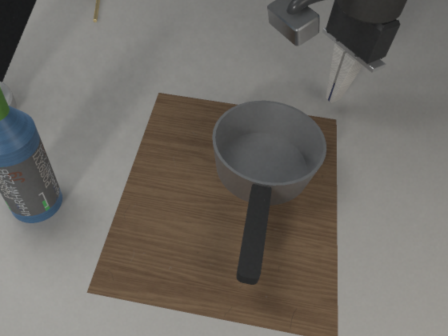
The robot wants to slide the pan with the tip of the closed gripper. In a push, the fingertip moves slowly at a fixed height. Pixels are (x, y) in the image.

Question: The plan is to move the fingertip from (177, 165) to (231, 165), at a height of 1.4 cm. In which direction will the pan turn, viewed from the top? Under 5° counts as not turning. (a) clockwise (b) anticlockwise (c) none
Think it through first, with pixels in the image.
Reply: In the image, it goes mostly right.
The center of mass is at (264, 162).
The push's line passes through the center of mass.
Pushing right, through the center of mass, slides it with almost no turn.
Answer: c
